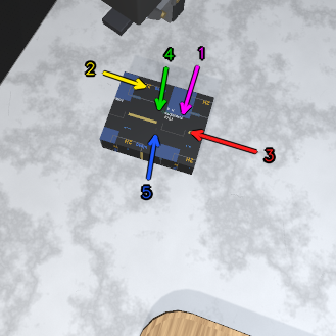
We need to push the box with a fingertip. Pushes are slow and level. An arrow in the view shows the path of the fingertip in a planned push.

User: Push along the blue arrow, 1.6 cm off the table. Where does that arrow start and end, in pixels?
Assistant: From [148, 178] to [155, 136]

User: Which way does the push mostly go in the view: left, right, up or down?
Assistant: up

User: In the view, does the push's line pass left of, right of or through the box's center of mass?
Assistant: Through it

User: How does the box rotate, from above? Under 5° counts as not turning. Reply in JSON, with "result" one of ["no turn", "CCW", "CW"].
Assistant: {"result": "no turn"}
